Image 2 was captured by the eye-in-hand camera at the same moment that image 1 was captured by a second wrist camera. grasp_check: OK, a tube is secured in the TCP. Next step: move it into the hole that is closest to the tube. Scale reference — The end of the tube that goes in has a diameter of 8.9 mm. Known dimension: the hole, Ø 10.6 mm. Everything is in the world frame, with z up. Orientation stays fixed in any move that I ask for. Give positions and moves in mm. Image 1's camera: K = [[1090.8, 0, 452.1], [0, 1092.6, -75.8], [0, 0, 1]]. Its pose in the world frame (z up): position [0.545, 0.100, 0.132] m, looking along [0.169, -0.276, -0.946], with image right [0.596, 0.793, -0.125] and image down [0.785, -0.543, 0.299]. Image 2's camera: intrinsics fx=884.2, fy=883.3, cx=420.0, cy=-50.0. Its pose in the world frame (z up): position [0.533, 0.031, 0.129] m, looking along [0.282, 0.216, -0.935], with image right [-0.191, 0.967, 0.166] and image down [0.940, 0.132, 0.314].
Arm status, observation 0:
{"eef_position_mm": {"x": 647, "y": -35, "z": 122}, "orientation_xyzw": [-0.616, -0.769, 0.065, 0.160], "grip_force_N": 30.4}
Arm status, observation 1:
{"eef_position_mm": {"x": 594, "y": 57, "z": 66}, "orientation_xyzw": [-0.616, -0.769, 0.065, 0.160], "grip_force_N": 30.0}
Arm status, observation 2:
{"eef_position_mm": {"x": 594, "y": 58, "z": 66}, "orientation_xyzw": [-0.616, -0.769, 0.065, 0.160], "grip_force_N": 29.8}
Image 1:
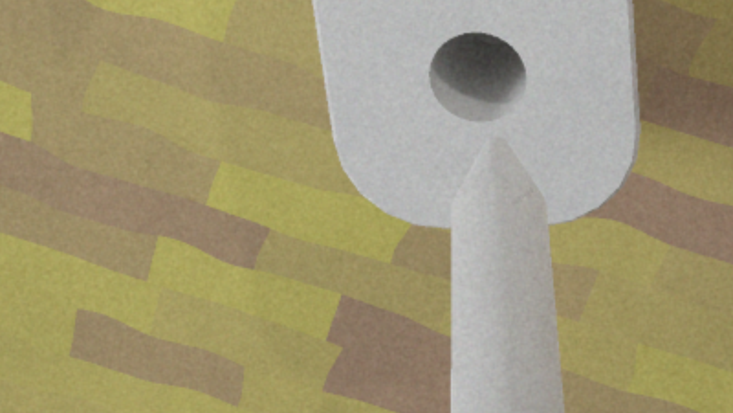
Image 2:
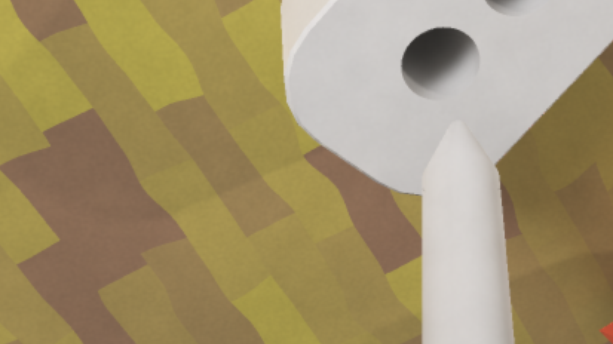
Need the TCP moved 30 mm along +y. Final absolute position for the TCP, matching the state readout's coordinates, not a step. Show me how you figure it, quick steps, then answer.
Now at {"x": 594, "y": 58, "z": 66}
Move by {"x": 0, "y": 30, "z": 0}
x: 594 + 0 = 594
y: 58 + 30 = 88
z: 66 + 0 = 66
Answer: {"x": 594, "y": 88, "z": 66}
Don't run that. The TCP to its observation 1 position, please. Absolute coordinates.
{"x": 594, "y": 57, "z": 66}
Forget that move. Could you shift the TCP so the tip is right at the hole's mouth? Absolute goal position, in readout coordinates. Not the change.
{"x": 590, "y": 57, "z": 56}
